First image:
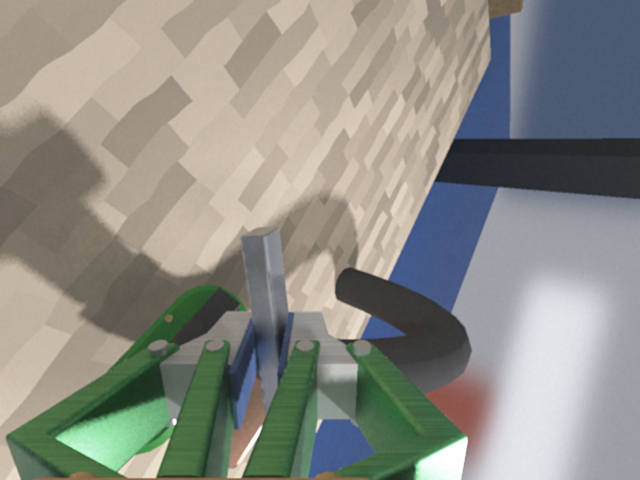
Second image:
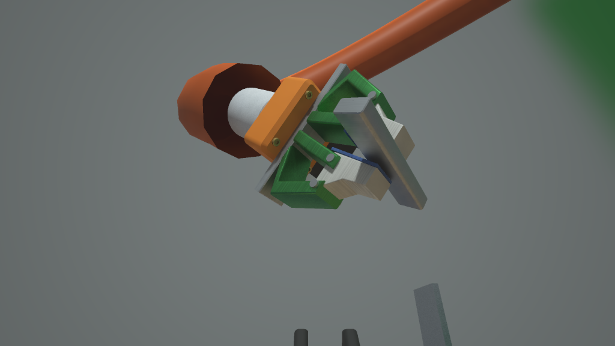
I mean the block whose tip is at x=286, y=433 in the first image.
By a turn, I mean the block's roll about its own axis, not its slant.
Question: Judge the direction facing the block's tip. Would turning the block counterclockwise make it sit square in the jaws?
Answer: no
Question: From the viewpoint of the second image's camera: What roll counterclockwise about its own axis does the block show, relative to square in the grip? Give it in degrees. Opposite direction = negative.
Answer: 9
